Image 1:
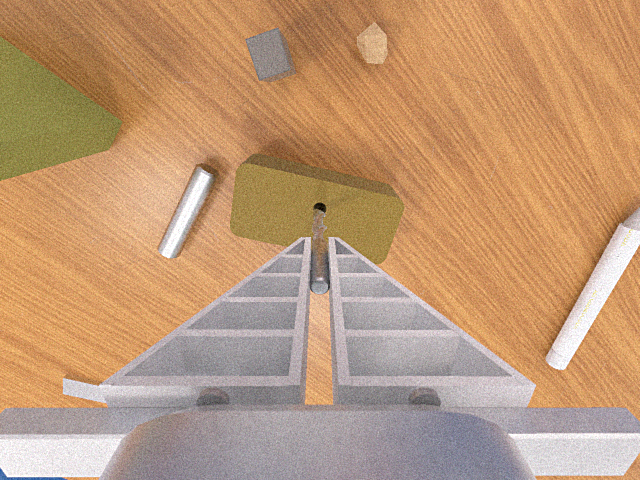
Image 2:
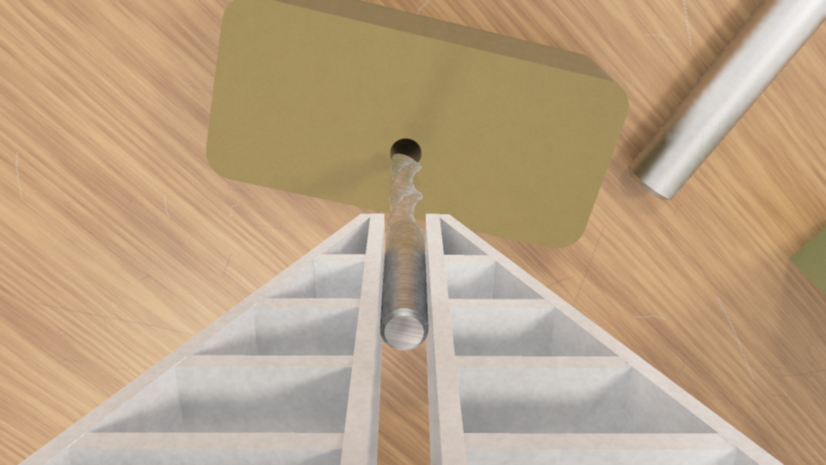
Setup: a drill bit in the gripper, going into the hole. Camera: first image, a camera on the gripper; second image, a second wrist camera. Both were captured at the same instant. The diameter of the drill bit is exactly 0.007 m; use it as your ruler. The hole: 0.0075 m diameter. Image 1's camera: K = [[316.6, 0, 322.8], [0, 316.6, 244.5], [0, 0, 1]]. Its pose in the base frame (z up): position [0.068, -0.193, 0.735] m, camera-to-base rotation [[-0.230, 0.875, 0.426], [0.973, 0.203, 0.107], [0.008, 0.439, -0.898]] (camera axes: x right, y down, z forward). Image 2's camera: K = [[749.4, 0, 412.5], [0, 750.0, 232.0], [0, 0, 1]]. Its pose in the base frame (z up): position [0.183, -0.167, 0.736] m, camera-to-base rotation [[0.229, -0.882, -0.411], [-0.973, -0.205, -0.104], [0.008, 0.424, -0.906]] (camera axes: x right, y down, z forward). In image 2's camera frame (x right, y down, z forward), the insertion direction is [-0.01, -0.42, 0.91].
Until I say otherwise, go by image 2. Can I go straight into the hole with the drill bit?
Yes. It's lined up and straight, so slide it straight in.
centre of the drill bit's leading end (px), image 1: (319, 212)
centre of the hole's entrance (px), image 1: (319, 208)
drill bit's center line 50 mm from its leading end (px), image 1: (319, 257)
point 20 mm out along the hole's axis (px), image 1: (319, 222)
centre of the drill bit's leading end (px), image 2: (406, 162)
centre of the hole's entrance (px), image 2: (405, 153)
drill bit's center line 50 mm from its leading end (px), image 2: (404, 263)
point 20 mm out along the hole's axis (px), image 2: (405, 184)
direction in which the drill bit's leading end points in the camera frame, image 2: [0.00, -0.42, 0.91]
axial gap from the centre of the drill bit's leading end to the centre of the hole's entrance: 0.006 m
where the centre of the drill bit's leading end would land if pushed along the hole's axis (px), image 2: (406, 153)
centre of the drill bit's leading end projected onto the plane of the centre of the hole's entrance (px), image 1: (319, 208)
